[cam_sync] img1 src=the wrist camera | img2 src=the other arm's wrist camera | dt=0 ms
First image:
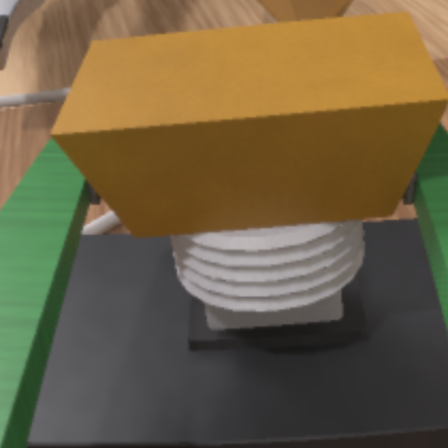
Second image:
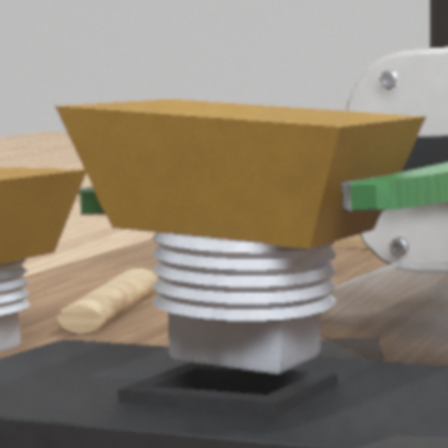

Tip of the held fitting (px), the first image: (274, 299)
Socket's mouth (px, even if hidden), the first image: (275, 295)
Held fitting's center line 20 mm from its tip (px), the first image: (264, 207)
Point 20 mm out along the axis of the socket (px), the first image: (271, 206)
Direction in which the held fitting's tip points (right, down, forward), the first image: [0.10, 0.90, 0.42]
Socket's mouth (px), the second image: (230, 381)
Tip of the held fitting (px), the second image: (245, 357)
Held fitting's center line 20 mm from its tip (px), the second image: (245, 252)
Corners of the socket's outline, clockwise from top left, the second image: (150, 386), (196, 367), (308, 376), (267, 395)
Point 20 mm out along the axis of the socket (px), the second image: (226, 274)
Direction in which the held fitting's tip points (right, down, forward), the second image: [-0.05, 0.98, 0.18]
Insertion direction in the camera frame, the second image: [0.00, 0.99, 0.16]
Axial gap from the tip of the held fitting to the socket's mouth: 3.3 mm
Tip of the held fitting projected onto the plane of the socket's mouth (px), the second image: (245, 374)
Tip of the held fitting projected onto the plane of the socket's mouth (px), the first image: (275, 313)

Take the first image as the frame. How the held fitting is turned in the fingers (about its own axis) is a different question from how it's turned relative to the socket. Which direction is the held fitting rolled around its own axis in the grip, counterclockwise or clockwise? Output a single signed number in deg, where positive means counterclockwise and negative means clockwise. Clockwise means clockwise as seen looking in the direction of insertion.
0

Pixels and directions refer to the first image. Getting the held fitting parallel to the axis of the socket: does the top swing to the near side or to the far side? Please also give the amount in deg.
Near side, 1°

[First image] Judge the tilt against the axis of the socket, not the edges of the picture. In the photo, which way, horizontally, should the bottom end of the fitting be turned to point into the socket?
Left

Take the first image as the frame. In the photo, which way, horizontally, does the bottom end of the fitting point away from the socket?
Right

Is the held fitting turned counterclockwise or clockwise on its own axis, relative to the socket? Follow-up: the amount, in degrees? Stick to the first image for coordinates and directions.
Clockwise, 1°

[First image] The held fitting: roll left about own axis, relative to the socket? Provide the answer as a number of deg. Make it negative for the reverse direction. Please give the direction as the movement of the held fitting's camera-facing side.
1

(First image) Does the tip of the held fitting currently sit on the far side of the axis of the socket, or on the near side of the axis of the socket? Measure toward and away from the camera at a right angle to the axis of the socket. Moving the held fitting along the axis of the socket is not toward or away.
Near side

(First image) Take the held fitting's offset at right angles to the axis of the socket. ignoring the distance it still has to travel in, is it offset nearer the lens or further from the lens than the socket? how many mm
nearer the lens, 5.4 mm

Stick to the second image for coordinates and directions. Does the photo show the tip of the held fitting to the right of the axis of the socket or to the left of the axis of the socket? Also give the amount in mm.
Right, 2.9 mm

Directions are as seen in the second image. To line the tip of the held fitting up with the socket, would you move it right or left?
Left

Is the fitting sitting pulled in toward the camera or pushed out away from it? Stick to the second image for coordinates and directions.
Pushed out away from the camera, 4.6 mm.

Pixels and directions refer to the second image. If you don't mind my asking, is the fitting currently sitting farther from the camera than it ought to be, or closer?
farther
